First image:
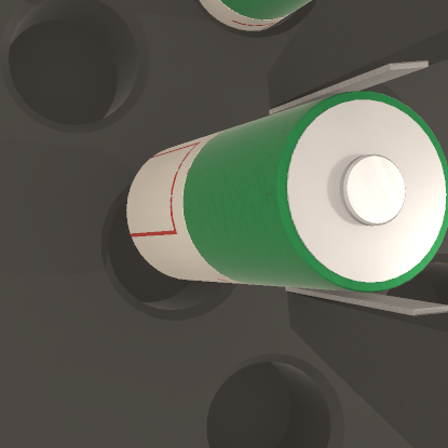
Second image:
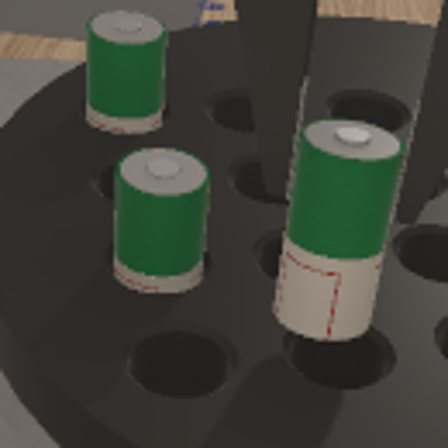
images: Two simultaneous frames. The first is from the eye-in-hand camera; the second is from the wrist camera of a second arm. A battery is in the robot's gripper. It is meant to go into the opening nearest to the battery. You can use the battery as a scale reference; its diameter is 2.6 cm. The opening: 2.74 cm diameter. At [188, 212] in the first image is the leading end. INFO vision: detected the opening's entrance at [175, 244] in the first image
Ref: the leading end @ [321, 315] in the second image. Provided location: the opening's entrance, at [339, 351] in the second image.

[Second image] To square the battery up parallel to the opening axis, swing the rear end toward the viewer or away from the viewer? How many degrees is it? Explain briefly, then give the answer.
If it were straight, the battery would be seen about 53° from end-on
It's seen about 60° from end-on
Its rear end leans 60 - 53 = 7° away from the viewer, so its leading end points toward the viewer
Final answer: Toward, 7°
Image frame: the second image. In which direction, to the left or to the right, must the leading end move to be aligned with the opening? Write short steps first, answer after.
Leading end at [321, 315], opening at [339, 351]
Gap along the axis ≈ 10.8 mm
Pushed straight in, it lands at [316, 346]
Its miss has a component of 23.2 px to the left
Scale that way ≈ 3.66 px/mm
Offset = 23.2 / 3.66 = 6.3 mm
Final answer: Right
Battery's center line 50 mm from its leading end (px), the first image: [369, 190]
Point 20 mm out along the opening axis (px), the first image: [210, 245]
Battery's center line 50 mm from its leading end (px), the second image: [352, 138]
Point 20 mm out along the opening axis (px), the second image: [350, 292]
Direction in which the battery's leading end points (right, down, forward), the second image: [-0.13, 0.81, 0.57]
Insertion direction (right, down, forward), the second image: [-0.11, 0.73, 0.67]
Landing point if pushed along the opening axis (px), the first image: [171, 214]
